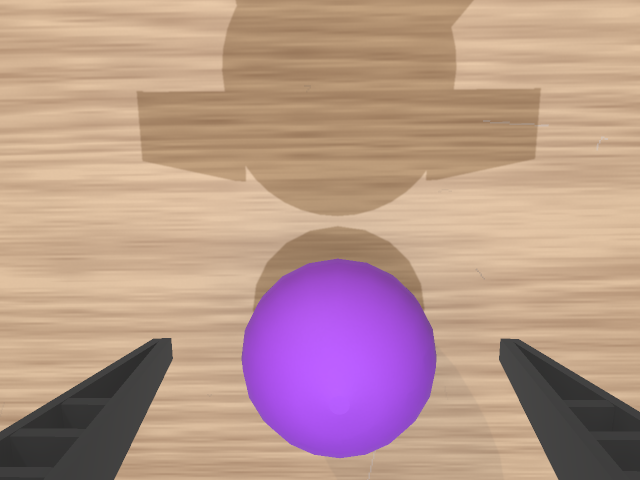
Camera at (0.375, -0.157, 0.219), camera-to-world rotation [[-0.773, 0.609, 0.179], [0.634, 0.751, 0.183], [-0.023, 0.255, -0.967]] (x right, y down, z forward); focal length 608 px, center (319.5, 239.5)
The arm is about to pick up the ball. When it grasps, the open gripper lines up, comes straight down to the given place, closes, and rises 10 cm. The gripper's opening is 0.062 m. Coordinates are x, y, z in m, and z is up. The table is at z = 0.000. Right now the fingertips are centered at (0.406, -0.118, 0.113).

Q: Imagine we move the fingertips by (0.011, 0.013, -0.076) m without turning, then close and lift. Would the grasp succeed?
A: No.
